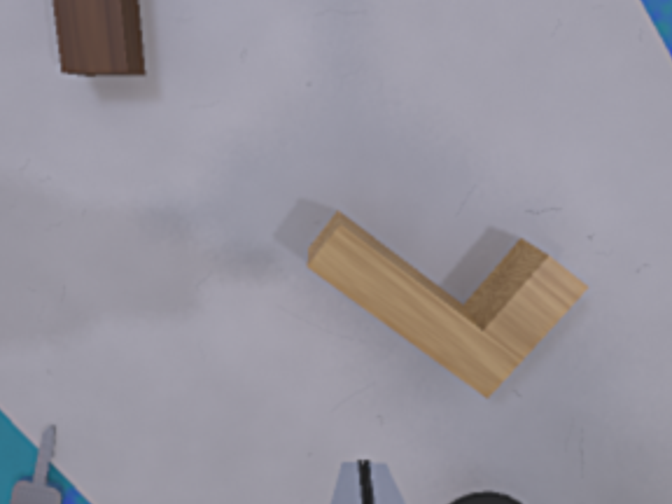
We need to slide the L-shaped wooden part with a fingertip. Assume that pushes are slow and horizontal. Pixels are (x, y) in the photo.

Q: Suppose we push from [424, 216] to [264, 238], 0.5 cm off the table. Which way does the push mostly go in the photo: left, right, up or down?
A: left

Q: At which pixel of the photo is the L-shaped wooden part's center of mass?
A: [443, 300]

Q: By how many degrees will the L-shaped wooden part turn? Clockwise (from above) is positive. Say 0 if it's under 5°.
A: -23
